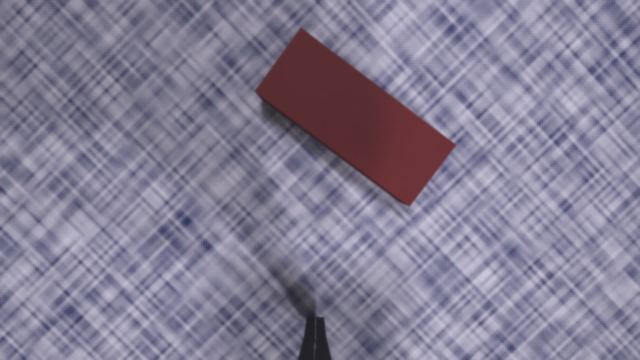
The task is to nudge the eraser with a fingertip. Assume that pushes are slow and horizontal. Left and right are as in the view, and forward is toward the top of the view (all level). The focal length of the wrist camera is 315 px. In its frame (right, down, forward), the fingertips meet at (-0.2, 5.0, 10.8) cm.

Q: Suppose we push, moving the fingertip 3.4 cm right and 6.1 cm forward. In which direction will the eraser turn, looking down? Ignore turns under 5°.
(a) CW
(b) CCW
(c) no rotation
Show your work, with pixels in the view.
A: The push goes from (315, 325) to (417, 146).
In the view, it goes mostly up.
The center of mass is at (353, 121).
The push's line passes right of the center of mass.
Pushing up, right of the center of mass, turns it counterclockwise.
Answer: b

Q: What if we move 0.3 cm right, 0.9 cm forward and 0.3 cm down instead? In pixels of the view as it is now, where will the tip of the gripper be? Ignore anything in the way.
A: (322, 296)

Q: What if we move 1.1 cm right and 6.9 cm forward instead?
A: (349, 122)

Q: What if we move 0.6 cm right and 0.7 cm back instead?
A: (331, 346)
